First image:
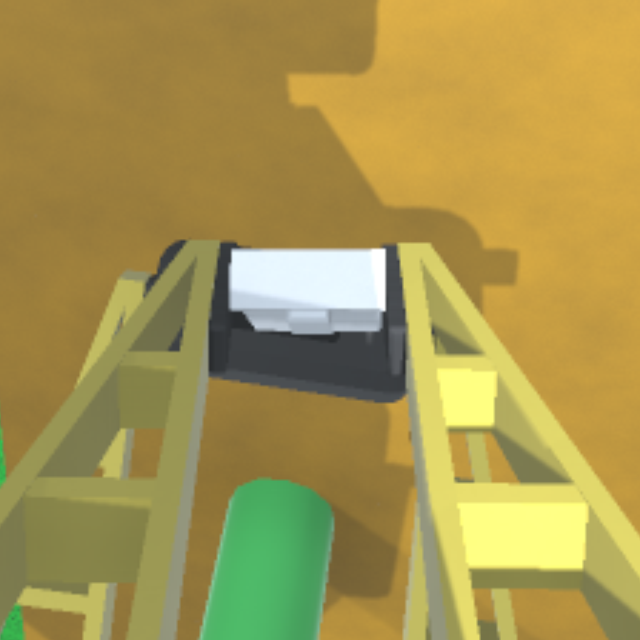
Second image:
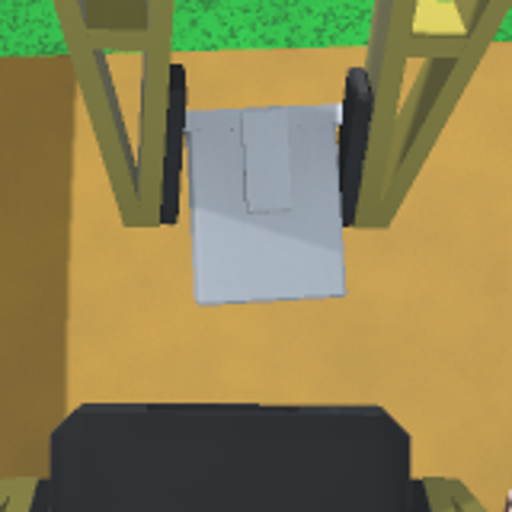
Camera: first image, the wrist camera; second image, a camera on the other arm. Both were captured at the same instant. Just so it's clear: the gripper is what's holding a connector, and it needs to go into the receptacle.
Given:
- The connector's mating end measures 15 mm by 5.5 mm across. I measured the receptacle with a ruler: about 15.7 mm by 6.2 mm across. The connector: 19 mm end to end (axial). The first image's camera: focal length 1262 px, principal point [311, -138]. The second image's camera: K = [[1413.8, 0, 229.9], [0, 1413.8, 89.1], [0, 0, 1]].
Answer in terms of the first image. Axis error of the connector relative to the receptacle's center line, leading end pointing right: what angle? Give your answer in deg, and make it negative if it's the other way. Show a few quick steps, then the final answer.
Leading end at [318, 306]
10 mm back along its center line: [313, 293]
If it were straight, that would be at [318, 292]
The difference has a component of 5.8 px left
At about 8.91 px/mm, that's 5.8 / 8.91 = 0.7 mm
Its back end leans asin(0.7 / 10) = 4° that way, so its leading end points right
Answer: 4
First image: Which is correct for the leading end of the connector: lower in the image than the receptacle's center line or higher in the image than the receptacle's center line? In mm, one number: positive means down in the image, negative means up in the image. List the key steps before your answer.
Leading end at [318, 306], receptacle at [280, 309]
Gap along the axis ≈ 10.8 mm
Pushed straight in, it lands at [317, 320]
Its miss has a component of 11.4 px down in the image
Scale that way ≈ 8.27 px/mm
Offset = 11.4 / 8.27 = 1.4 mm
Answer: 1.4
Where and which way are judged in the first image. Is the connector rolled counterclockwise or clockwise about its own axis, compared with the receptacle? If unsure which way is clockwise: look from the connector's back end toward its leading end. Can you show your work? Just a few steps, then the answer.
Across its leading end, its midline runs from [255, 306] to [381, 307]
Matched to the receptacle, that would run from [256, 298] to [380, 315]
So it's rolled about 7° counterclockwise
Answer: Counterclockwise
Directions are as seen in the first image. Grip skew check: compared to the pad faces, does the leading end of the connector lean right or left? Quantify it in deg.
4° right
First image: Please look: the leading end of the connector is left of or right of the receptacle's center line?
Right
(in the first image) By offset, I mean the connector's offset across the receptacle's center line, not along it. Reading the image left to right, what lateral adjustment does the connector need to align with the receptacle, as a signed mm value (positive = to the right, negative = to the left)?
-4.6 mm
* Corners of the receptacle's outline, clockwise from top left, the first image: [224, 275], [345, 292], [338, 343], [216, 325]
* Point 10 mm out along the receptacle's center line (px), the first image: [279, 295]
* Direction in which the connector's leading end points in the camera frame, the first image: [0.06, 0.46, 0.88]
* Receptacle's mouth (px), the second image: [222, 408]
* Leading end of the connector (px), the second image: [270, 300]
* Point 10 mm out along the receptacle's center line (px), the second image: [223, 308]
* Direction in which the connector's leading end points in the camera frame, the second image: [0.06, 0.99, -0.11]
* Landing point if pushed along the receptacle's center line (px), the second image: [269, 409]
